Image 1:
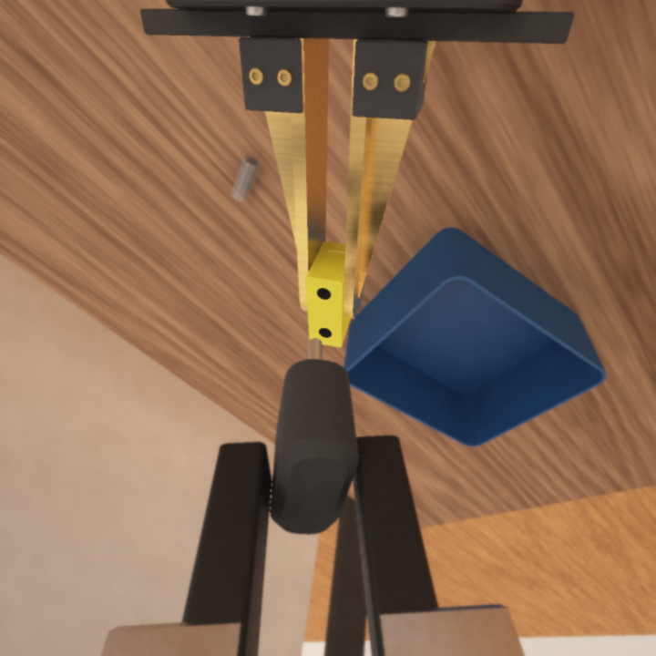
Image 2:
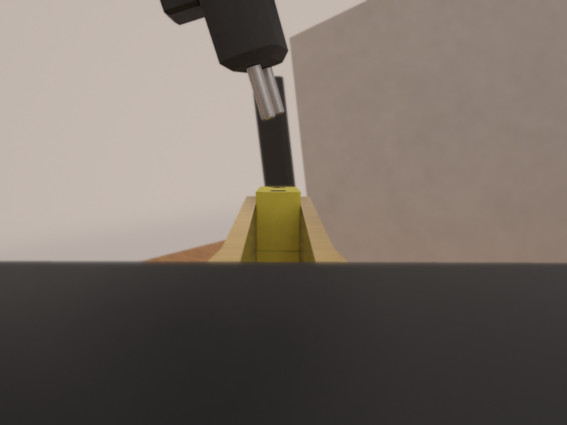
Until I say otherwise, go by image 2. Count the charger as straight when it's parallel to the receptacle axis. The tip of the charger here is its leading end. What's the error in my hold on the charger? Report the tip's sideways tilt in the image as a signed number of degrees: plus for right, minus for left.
17°

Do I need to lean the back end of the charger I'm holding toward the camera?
No.

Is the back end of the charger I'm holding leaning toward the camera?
Yes.

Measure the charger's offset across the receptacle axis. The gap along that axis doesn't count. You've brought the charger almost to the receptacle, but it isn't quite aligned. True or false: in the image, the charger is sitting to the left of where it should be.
True

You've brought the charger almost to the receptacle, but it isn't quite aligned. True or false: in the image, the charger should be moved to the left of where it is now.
False

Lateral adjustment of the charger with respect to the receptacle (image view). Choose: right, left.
Right

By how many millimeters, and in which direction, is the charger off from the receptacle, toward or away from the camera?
2.0 mm away from the camera

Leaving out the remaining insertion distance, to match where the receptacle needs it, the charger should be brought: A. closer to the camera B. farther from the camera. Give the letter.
A
